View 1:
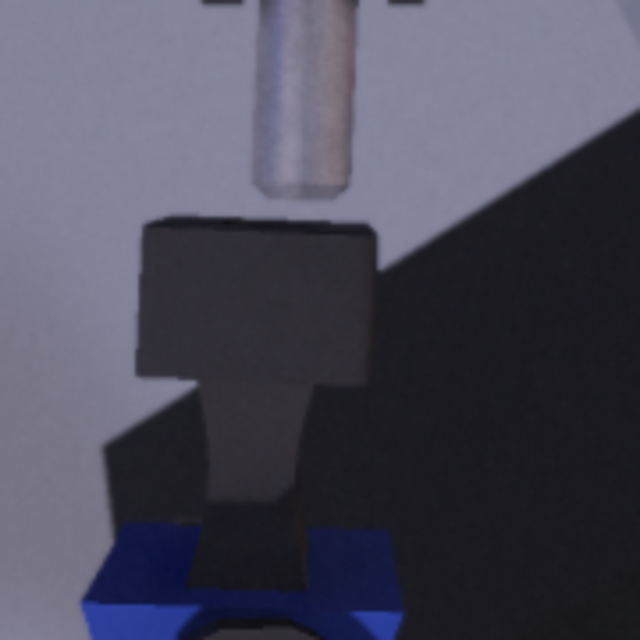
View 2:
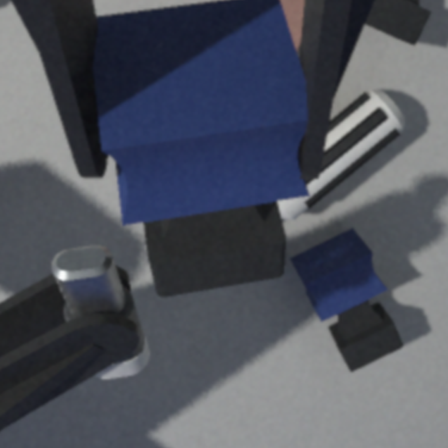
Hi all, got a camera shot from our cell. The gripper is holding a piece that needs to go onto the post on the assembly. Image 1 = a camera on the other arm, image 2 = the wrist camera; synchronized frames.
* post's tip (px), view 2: (80, 259)
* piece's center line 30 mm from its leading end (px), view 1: (250, 577)
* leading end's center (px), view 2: (213, 244)

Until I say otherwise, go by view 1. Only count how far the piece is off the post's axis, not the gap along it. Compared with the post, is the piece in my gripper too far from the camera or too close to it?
It's too far from the camera.
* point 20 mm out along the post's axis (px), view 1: (286, 486)
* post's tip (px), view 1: (299, 199)

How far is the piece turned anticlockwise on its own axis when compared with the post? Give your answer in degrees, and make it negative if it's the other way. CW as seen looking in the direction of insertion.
+1

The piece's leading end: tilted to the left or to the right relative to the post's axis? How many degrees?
0°
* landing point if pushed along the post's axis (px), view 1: (267, 192)
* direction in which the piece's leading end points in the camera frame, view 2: [0.00, 0.54, 0.84]
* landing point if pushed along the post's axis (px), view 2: (214, 252)
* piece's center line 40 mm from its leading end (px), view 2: (199, 95)
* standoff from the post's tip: 2.6 mm

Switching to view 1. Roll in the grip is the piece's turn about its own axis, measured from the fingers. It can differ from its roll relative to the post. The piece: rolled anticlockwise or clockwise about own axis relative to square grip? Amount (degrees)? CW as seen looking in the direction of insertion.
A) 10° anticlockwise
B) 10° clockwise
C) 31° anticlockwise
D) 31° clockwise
A
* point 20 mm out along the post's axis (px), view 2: (57, 197)
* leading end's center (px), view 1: (266, 223)
